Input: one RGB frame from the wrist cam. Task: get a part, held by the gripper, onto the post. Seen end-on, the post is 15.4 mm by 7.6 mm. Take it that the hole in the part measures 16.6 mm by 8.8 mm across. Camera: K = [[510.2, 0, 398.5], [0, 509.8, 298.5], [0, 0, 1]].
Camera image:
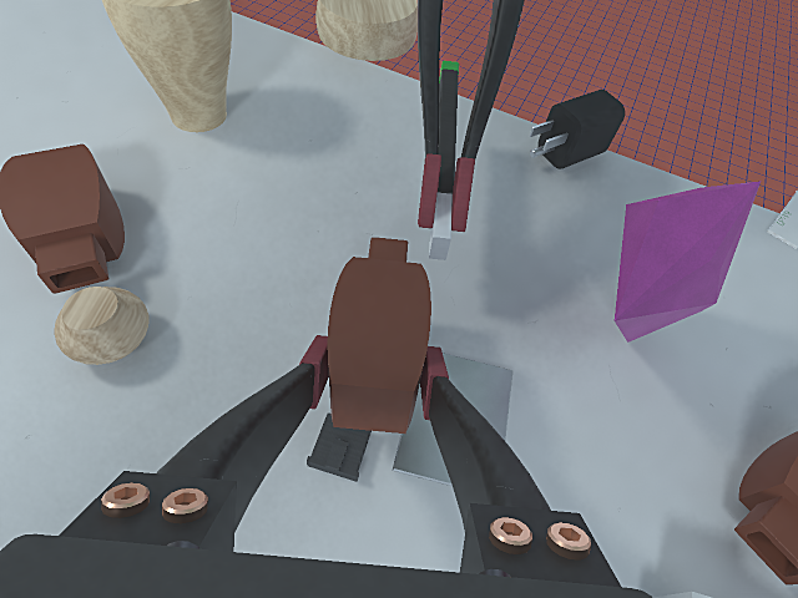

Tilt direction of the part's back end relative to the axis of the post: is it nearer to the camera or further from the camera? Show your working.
If it were straight, the part would be seen about 55° from end-on
It's seen about 46° from end-on
Its back end leans 55 - 46 = 9° nearer to the camera, so its leading end points further from the camera
So: Nearer
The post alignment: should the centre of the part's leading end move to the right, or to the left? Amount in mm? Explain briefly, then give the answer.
Leading end at (388, 258), post at (439, 248)
Gap along the axis ≈ 7.8 mm
Pushed straight on, it lands at (389, 243)
Its miss has a component of 50.2 px to the left
Scale that way ≈ 2.36 px/mm
Offset = 50.2 / 2.36 = 21.3 mm
So: 21.3 mm right
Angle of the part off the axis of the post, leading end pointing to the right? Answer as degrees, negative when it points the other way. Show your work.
Leading end at (388, 258)
50 mm back along its center line: (376, 359)
If it were straight, that would be at (375, 369)
The difference has a component of 1.7 px to the right
At about 2.79 px/mm, that's 1.7 / 2.79 = 0.6 mm
Its back end leans asin(0.6 / 50) = 1° that way, so its leading end points to the left
So: -1
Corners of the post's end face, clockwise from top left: (432, 236), (451, 238), (445, 260), (428, 258)
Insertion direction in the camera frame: [0.08, -0.85, 0.51]
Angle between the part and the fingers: 39°
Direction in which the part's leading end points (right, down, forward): [0.07, -0.77, 0.64]
